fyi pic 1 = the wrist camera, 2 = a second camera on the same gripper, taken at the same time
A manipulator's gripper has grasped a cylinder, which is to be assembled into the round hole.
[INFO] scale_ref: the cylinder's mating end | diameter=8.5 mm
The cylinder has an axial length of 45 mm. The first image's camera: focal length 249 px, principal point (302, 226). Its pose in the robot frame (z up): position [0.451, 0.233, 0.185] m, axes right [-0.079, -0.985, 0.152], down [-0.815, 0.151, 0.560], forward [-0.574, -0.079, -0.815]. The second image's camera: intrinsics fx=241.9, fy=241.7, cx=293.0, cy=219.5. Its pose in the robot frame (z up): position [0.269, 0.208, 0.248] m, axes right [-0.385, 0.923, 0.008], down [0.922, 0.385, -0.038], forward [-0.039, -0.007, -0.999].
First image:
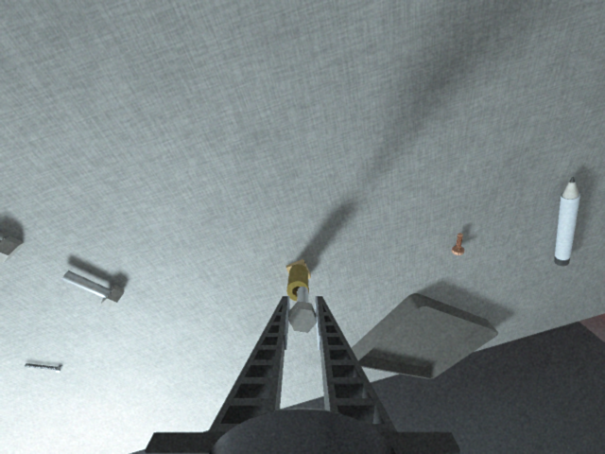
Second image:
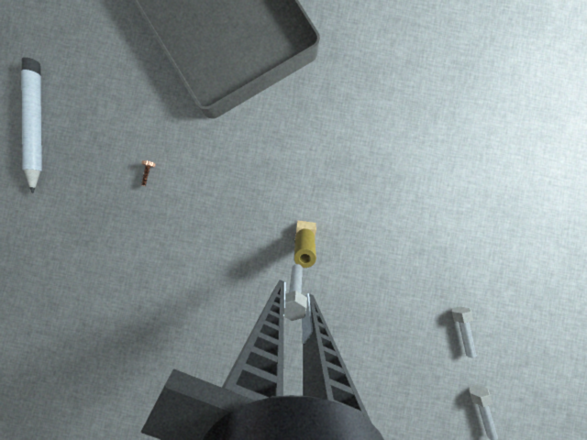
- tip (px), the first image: (302, 291)
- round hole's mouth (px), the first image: (297, 291)
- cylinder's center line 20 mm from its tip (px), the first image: (302, 302)
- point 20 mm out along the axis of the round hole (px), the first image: (297, 303)
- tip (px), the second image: (297, 268)
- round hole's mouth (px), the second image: (305, 258)
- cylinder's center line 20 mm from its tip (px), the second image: (295, 285)
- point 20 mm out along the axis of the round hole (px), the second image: (304, 272)
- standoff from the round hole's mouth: 11.1 mm
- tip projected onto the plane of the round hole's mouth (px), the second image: (297, 261)
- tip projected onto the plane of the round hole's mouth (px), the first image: (302, 285)
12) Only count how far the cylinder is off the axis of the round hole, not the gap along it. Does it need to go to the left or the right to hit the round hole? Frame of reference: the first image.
left
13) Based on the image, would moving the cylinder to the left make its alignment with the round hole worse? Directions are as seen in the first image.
No
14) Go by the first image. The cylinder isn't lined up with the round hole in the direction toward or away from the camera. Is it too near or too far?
Too near
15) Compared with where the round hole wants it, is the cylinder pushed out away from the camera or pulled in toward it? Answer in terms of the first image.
Pulled in
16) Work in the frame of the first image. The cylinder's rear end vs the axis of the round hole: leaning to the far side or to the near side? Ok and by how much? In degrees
3° to the near side
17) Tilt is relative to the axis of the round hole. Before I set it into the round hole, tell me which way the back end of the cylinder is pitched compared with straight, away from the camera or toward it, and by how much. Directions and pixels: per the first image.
Toward the camera by 3°
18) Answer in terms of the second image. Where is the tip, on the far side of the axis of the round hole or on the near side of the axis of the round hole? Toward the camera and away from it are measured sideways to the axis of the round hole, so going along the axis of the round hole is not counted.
far side
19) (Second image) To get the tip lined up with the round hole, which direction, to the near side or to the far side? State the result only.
near side
